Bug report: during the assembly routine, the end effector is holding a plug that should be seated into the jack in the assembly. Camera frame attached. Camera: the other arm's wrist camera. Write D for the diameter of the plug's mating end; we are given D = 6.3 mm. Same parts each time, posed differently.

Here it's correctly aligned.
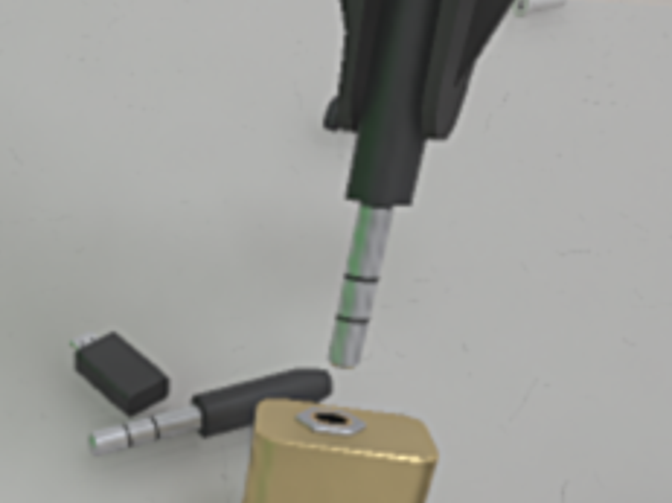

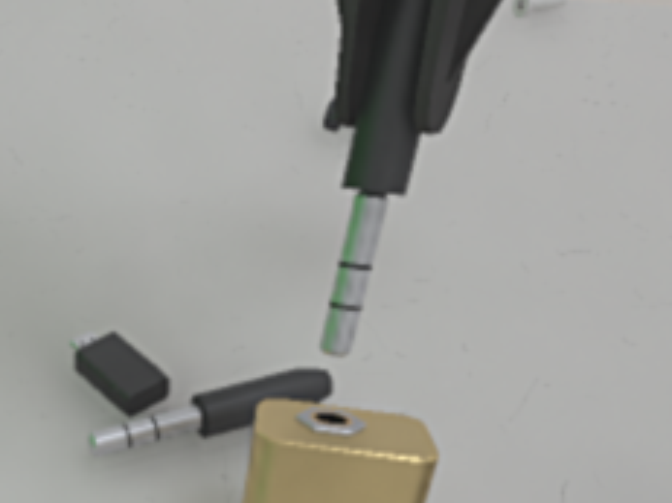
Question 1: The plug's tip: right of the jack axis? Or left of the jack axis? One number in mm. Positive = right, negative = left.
-2
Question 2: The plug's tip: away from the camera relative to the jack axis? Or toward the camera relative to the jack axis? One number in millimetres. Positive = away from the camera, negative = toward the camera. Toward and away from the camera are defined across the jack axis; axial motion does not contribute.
3
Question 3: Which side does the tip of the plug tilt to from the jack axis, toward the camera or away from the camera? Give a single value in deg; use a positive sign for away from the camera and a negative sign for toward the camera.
-6
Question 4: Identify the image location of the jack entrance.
x=331, y=418
